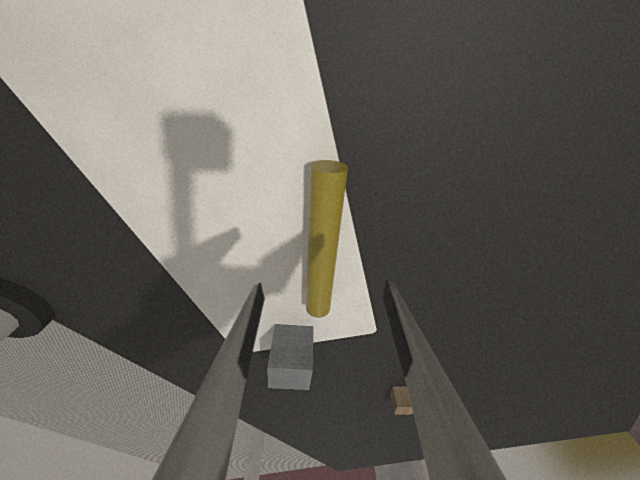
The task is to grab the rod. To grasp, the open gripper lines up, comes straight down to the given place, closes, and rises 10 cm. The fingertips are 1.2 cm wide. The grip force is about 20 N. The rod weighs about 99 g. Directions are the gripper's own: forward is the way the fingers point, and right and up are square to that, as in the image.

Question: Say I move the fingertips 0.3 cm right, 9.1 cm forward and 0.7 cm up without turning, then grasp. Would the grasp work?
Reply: No.
